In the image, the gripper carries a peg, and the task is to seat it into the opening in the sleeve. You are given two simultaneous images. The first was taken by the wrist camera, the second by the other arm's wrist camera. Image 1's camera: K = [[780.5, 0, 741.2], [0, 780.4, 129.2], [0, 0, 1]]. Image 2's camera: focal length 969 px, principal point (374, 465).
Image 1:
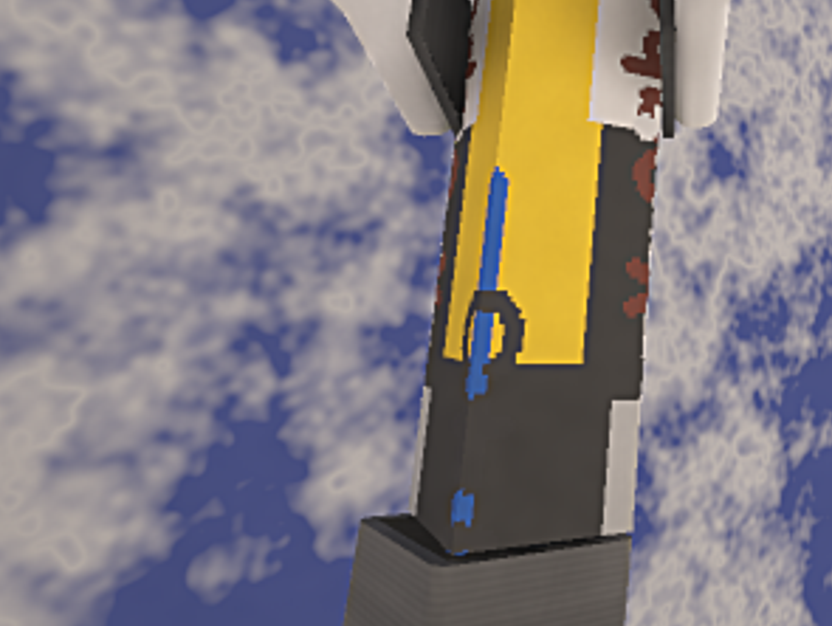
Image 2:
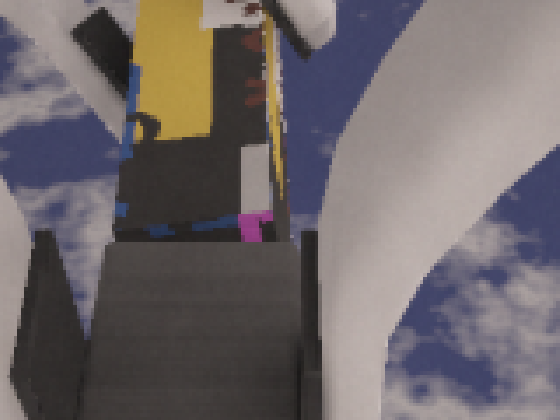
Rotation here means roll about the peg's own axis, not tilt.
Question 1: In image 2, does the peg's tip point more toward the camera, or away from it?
toward

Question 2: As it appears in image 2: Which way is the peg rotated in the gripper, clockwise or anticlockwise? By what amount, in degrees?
clockwise, 28 deg
